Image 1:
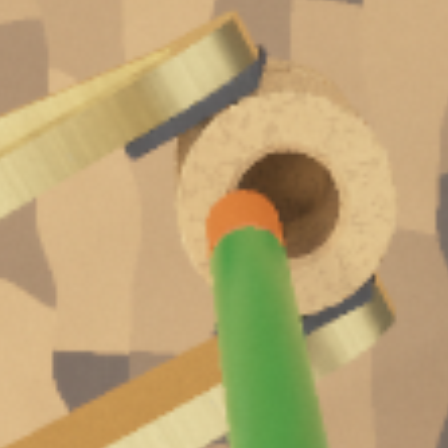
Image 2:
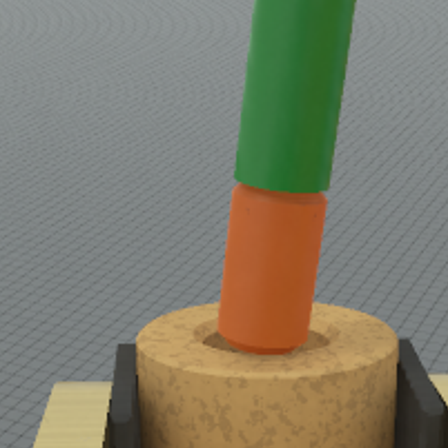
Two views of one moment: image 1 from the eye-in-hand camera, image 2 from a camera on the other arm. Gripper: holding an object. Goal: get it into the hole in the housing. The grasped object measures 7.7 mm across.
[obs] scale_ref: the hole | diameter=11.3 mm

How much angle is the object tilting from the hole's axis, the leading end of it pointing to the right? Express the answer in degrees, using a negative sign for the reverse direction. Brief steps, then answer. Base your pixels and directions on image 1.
Leading end at x=242, y=224
50 mm back along its center line: x=270, y=398
If it were straight, that would be at x=261, y=325
The difference has a component of 9.4 px to the right
At about 12.16 px/mm, that's 9.4 / 12.16 = 0.8 mm
Its rear end leans asin(0.8 / 50) = 1° that way, so its leading end points to the left
Answer: -1
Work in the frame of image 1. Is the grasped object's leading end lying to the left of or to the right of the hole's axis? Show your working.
Leading end at x=242, y=224, hole at x=287, y=206
Gap along the axis ≈ 0.5 mm
Pushed straight in, it lands at x=242, y=223
Its miss has a component of 45.1 px to the left
Scale that way ≈ 9.56 px/mm
Offset = 45.1 / 9.56 = 4.7 mm
Answer: left
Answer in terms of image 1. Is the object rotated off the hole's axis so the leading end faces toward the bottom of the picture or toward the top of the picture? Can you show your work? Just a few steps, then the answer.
Leading end at x=242, y=224
50 mm back along its center line: x=270, y=398
If it were straight, that would be at x=261, y=325
The difference has a component of 74.5 px toward the bottom of the picture
At about 12.03 px/mm, that's 74.5 / 12.03 = 6.2 mm
Its rear end leans asin(6.2 / 50) = 7° that way, so its leading end points toward the top of the picture
Answer: up
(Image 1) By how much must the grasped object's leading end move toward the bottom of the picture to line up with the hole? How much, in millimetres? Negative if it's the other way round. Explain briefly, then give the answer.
Leading end at x=242, y=224, hole at x=287, y=206
Gap along the axis ≈ 0.5 mm
Pushed straight in, it lands at x=242, y=223
Its miss has a component of 16.5 px toward the bottom of the picture
Scale that way ≈ 9.72 px/mm
Offset = 16.5 / 9.72 = 1.7 mm
Answer: -1.7
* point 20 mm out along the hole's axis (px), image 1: x=298, y=239
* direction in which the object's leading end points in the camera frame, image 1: [-0.05, -0.49, 0.87]
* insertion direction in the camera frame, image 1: [-0.04, -0.38, 0.92]
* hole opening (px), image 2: x=266, y=332
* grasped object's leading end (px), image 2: x=260, y=343
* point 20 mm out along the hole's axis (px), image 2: x=266, y=103
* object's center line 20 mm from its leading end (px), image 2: x=291, y=105
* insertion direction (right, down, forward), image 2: [0.02, 0.95, 0.31]
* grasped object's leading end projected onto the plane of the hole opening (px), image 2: x=260, y=348
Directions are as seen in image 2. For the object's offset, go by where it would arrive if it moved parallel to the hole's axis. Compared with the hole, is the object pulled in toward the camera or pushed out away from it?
Pulled in
